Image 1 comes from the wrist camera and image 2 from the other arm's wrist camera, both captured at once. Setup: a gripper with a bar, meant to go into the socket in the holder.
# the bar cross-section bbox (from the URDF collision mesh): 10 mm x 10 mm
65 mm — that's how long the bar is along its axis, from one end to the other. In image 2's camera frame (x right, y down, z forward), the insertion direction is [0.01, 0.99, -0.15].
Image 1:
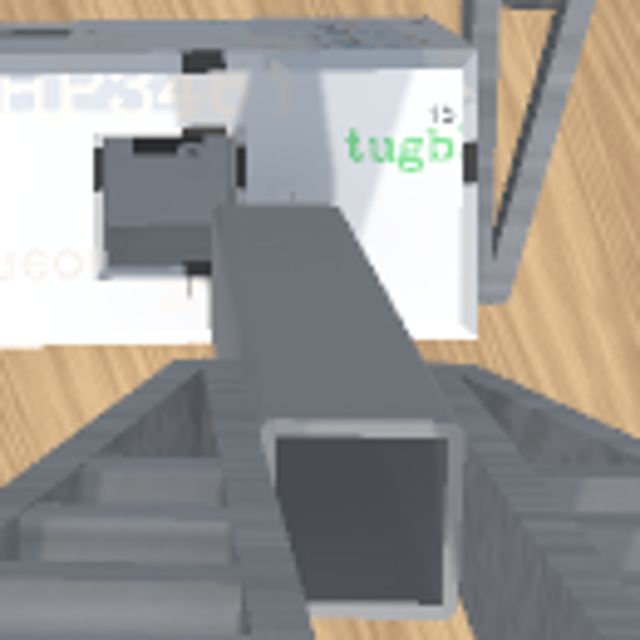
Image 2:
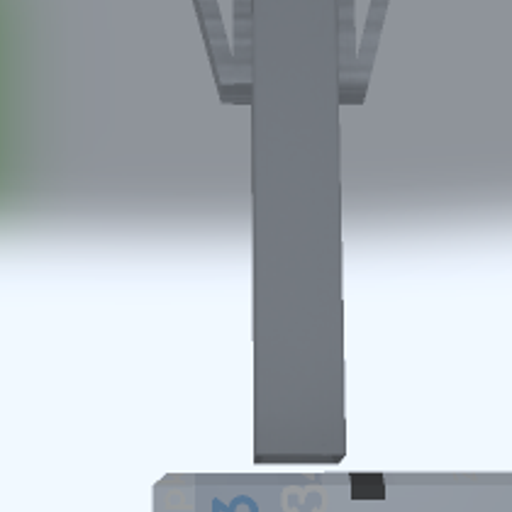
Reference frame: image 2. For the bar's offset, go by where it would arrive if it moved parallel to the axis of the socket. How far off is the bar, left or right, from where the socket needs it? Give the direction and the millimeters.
8.5 mm left
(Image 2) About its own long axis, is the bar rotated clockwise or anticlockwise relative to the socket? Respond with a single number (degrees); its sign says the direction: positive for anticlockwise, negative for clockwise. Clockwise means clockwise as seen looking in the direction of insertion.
-2
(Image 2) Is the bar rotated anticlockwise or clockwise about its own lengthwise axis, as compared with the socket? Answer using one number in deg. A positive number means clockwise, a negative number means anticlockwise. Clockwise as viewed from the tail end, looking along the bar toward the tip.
2
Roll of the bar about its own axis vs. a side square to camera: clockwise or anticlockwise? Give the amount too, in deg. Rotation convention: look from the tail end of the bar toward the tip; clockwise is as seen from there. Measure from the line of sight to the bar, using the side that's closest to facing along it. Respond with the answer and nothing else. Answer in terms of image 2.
4° anticlockwise
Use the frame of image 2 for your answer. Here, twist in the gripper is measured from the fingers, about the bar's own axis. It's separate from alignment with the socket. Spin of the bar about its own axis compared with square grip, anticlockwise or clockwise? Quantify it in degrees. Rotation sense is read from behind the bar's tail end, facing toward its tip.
0°
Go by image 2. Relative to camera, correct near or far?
Near
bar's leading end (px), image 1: (275, 268)
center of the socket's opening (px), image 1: (170, 203)
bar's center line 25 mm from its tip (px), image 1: (299, 341)
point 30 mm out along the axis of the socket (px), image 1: (179, 278)
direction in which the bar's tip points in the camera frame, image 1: [-0.02, -0.14, 0.99]
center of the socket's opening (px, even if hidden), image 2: (375, 481)
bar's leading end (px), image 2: (298, 459)
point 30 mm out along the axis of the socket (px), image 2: (368, 218)
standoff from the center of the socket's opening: 3.0 mm
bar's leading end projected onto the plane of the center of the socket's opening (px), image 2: (299, 486)
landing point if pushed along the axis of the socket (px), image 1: (273, 261)
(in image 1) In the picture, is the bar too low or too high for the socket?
It's too low in the picture.
